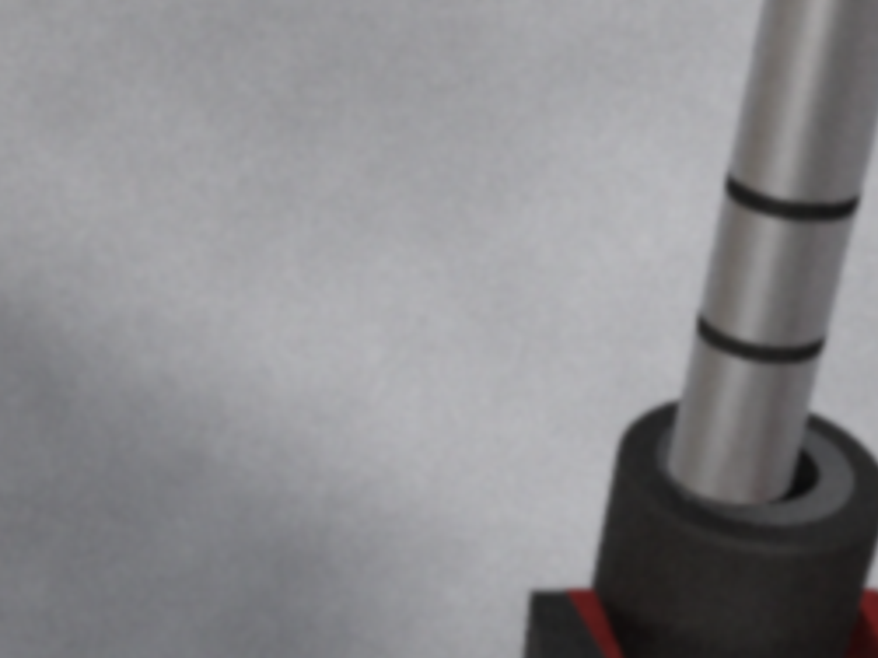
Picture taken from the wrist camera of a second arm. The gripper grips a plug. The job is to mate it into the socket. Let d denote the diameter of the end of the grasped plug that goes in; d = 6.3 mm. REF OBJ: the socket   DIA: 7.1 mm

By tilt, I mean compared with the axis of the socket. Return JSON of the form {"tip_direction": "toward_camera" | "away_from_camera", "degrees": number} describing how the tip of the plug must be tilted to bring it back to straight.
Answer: {"tip_direction": "away_from_camera", "degrees": 5.1}

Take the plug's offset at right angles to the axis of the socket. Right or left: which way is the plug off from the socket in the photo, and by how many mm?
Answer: Left, 1 mm

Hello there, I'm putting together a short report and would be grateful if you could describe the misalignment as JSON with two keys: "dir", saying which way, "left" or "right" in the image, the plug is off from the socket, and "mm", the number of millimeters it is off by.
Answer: {"dir": "left", "mm": 1}

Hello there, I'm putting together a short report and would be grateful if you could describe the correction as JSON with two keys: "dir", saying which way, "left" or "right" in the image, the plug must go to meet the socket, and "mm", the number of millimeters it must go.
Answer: {"dir": "right", "mm": 1}

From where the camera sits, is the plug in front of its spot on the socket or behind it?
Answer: in front
